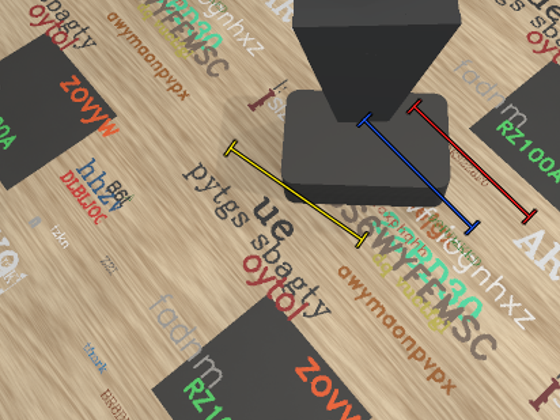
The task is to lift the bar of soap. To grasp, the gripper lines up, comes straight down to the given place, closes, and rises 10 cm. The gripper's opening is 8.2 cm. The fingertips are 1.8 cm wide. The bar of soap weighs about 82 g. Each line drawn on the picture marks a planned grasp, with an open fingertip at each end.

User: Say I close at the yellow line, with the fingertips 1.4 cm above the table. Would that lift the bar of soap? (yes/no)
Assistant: no
